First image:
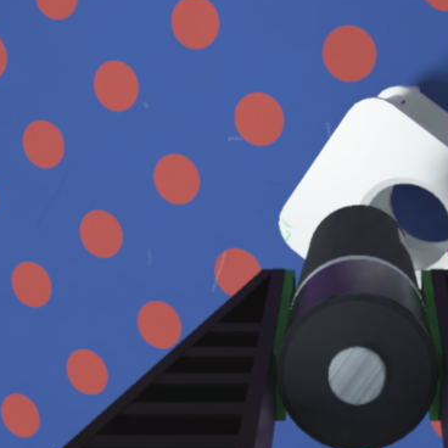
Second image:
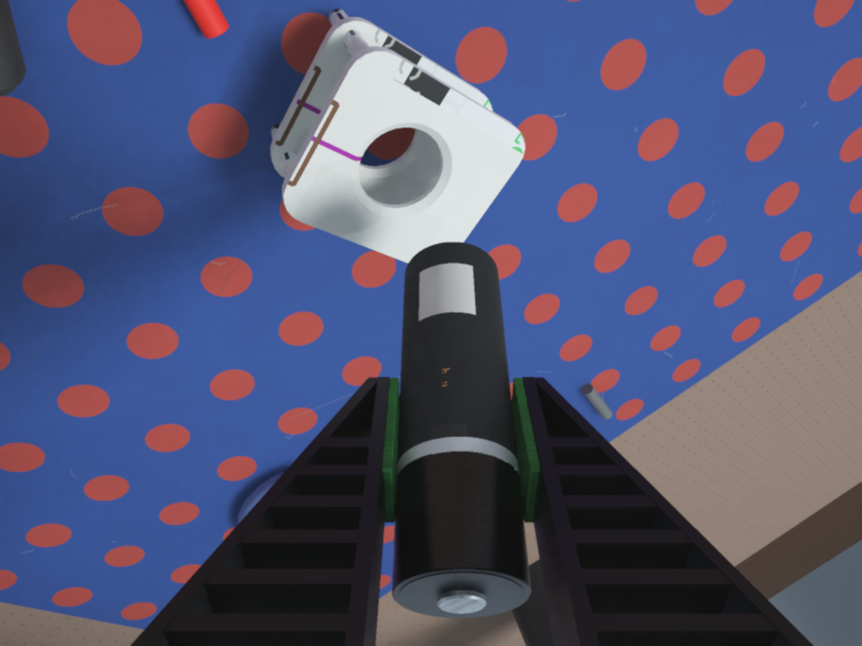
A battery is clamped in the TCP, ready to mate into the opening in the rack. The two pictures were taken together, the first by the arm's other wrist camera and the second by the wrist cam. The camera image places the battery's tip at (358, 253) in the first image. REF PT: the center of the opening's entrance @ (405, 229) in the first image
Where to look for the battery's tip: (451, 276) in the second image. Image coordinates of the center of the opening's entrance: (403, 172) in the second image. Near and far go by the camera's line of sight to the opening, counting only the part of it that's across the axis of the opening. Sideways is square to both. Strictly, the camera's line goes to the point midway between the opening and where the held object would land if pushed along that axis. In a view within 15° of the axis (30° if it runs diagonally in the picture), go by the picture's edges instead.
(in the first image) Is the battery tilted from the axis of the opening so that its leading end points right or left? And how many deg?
18° left
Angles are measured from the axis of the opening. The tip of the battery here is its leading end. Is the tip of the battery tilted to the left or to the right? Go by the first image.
The tip is tilted to the left.
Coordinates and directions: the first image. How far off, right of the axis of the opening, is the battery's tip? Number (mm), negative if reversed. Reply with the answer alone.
+0.1
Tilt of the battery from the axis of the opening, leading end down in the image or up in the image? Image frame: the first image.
Down
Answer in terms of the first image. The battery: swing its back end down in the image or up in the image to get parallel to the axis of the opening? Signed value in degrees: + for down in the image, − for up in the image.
+6
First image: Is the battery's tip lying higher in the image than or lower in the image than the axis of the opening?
Higher
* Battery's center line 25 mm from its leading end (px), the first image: (358, 284)
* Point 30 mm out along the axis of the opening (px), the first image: (370, 267)
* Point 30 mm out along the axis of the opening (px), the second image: (439, 233)
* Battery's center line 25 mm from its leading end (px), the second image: (454, 363)
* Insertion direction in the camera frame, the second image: [-0.31, -0.63, 0.71]
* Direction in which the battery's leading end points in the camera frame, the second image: [0.00, -0.74, 0.67]
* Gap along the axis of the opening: 38.6 mm
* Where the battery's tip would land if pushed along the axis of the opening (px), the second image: (403, 192)
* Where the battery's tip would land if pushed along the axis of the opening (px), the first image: (405, 206)
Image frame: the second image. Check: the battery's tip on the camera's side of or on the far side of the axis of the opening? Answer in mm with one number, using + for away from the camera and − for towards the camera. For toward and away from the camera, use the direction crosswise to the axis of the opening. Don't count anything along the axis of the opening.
+5.4
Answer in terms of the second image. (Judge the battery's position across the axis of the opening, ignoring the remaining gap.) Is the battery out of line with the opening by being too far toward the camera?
No
